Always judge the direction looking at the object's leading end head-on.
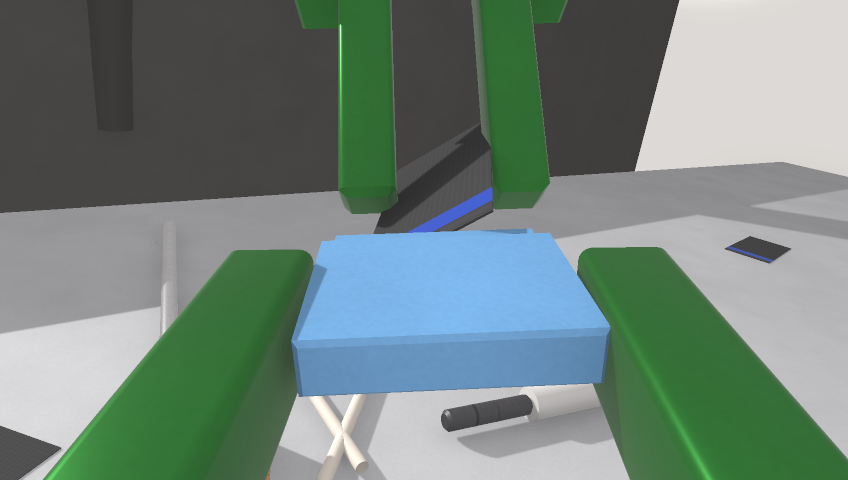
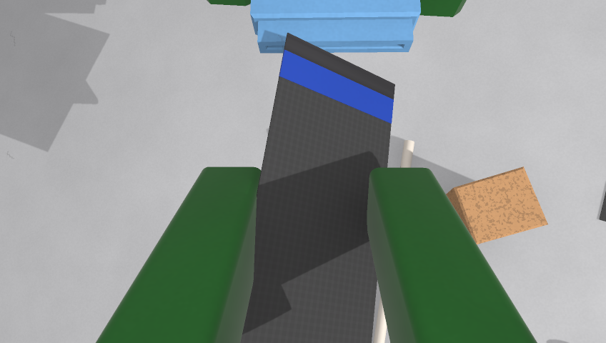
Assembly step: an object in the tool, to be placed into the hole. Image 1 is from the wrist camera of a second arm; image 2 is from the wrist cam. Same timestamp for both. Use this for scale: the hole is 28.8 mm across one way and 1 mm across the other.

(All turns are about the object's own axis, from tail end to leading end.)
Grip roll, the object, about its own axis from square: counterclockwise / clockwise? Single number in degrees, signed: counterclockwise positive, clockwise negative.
31
